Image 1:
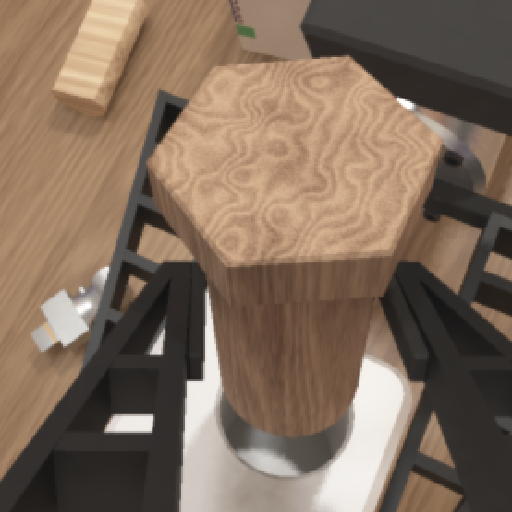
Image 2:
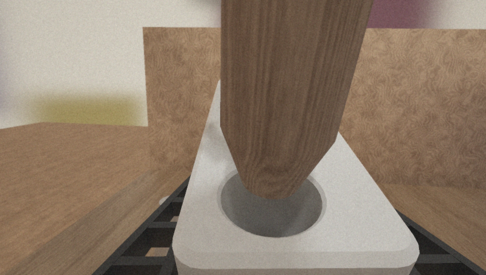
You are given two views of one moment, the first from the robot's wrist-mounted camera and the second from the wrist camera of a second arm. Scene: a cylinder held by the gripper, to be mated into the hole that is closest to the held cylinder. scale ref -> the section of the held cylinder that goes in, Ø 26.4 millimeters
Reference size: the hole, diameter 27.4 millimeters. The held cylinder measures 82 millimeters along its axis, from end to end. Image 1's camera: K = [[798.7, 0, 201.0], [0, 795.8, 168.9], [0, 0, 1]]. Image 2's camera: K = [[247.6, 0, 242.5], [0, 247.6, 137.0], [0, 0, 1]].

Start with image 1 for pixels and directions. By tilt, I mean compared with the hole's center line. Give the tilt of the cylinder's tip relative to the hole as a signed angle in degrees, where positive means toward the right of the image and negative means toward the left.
+3°

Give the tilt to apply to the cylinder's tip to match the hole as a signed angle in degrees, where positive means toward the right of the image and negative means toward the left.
-3°
